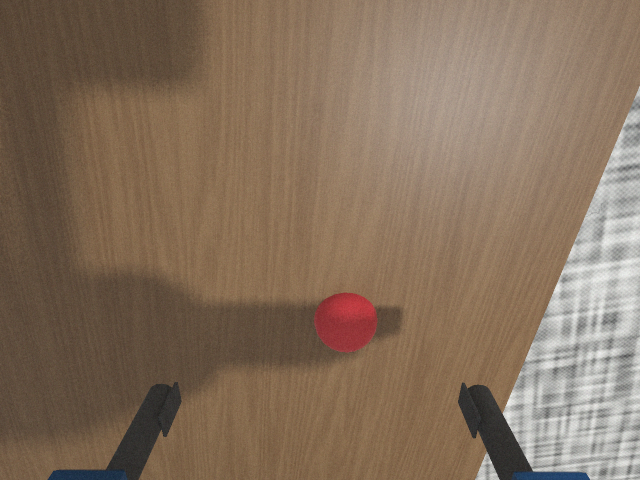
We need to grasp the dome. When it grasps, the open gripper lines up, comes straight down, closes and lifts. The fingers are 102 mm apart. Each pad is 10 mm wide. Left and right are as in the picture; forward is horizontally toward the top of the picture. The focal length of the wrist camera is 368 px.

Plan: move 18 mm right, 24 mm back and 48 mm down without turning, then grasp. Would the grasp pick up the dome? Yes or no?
No

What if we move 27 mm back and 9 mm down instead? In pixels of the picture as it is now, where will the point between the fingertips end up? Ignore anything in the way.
[319, 422]

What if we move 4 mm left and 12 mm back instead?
[310, 415]

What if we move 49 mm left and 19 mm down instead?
[201, 355]

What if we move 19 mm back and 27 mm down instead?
[319, 375]

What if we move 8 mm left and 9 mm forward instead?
[296, 373]

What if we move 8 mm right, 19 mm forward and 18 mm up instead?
[345, 390]
